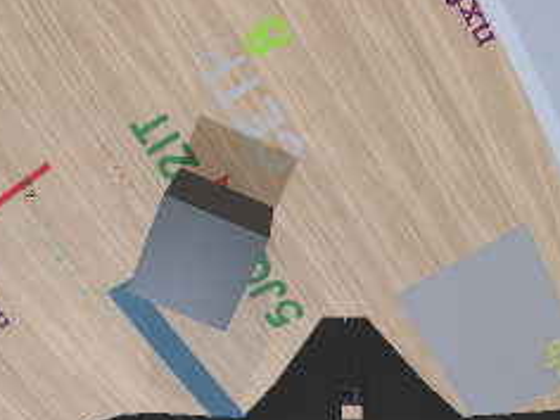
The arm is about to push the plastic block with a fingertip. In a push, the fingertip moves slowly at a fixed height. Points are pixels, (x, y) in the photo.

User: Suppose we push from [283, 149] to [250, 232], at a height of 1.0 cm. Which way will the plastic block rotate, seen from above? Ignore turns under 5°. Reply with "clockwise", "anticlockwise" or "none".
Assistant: clockwise
